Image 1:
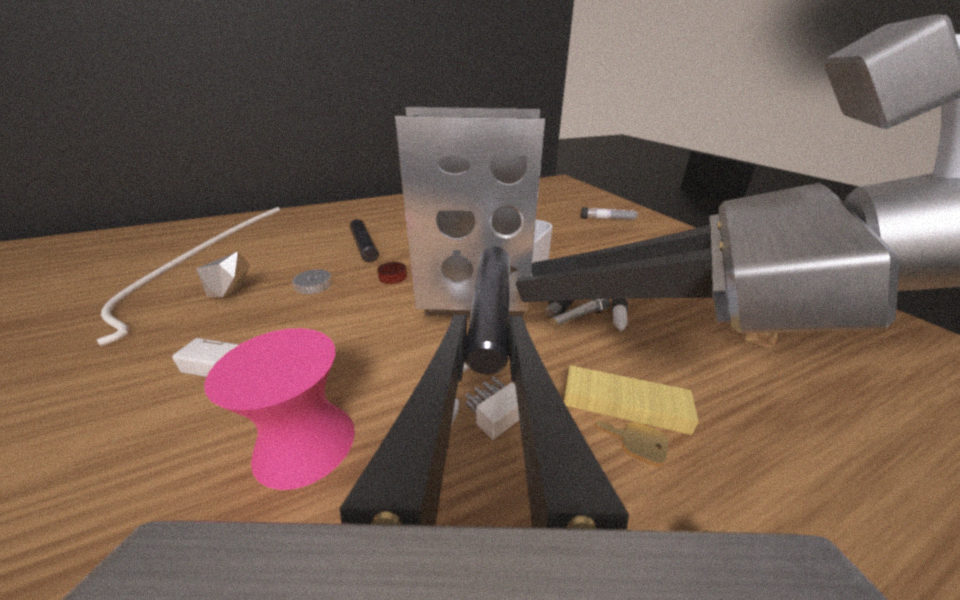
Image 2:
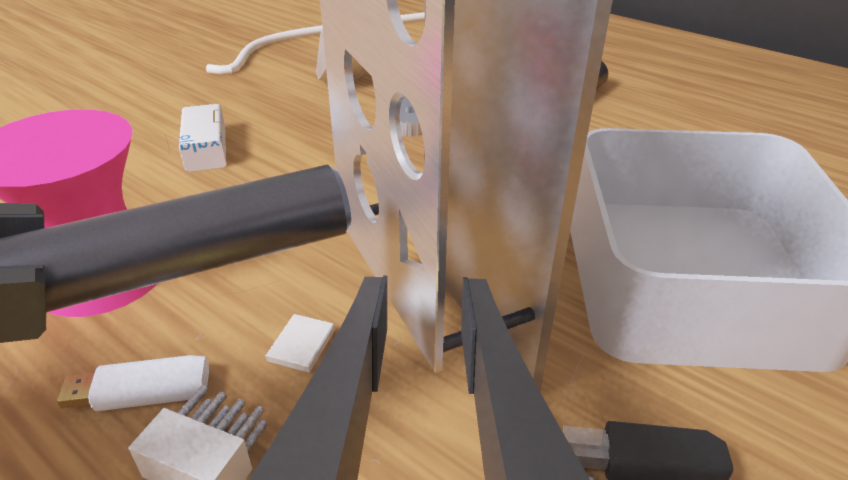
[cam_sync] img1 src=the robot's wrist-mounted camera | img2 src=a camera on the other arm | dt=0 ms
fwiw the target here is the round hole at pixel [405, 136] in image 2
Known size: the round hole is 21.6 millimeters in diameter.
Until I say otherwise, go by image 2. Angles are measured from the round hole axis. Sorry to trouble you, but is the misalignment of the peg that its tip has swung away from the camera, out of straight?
No
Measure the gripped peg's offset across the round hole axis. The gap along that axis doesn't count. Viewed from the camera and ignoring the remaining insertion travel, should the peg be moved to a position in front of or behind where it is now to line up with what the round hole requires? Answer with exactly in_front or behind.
in_front
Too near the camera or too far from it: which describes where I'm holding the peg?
Too far from it.
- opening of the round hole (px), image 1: (506, 222)
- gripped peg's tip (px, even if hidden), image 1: (494, 258)
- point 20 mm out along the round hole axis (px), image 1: (507, 233)
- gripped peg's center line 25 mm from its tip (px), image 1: (493, 277)
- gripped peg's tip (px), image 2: (342, 198)
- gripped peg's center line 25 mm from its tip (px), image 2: (257, 218)
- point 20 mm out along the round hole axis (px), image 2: (337, 152)
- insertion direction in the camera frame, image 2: [0.90, -0.26, 0.34]
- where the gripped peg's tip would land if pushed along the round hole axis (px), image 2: (396, 184)
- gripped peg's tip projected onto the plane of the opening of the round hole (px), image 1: (494, 248)
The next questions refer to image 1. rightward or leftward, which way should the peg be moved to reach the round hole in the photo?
rightward
